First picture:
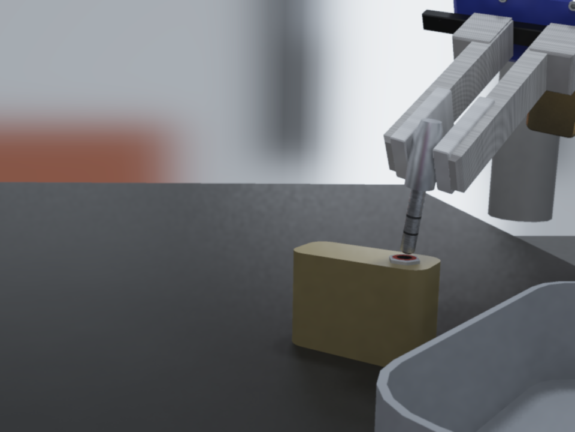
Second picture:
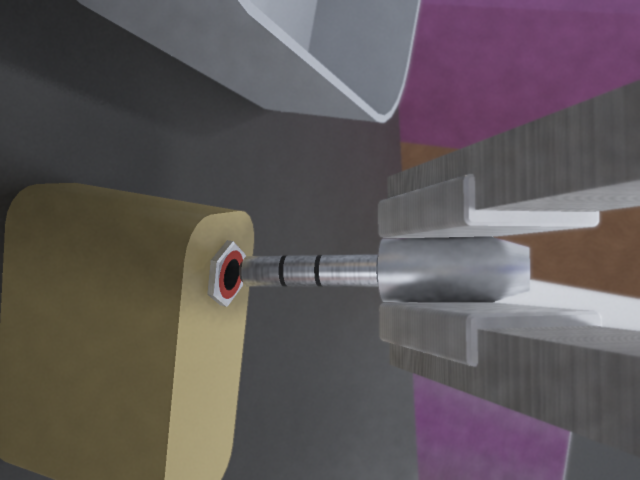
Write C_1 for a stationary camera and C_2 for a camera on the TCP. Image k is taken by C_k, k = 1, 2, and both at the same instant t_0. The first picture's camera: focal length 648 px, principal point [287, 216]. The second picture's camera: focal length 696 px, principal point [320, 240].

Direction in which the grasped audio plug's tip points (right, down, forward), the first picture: [-0.11, 0.93, 0.35]
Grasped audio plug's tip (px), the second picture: [242, 271]
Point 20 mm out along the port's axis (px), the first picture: [406, 211]
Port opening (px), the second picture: [231, 274]
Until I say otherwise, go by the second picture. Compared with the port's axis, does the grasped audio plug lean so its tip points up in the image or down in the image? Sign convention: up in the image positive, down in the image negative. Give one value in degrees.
-11
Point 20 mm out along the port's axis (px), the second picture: [318, 292]
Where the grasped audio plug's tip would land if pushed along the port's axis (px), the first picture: [406, 257]
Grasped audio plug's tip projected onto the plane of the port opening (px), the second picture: [232, 269]
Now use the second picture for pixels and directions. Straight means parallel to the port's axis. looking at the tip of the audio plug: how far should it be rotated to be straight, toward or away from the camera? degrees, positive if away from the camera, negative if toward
+4°
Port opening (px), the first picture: [404, 257]
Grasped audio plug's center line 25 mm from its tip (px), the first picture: [417, 197]
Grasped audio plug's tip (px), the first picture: [407, 252]
